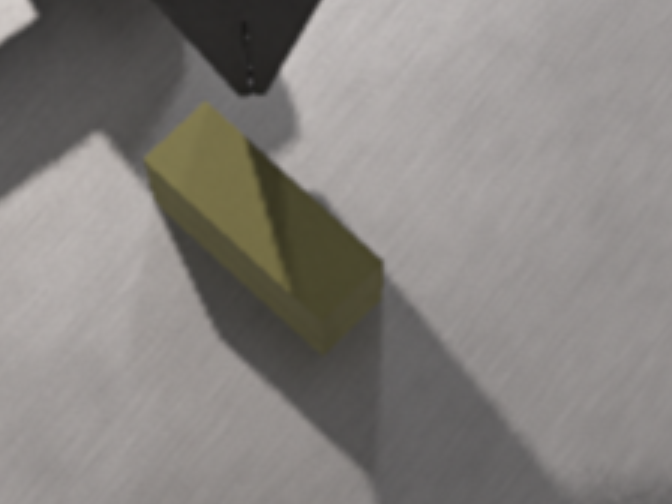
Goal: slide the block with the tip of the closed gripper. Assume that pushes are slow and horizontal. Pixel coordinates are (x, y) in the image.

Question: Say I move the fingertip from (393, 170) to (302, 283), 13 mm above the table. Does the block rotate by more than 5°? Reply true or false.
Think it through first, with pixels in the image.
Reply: In the image, it goes mostly down.
The center of mass is at (265, 230).
The push's line passes right of the center of mass.
Pushing down, right of the center of mass, turns it clockwise.
Answer: true
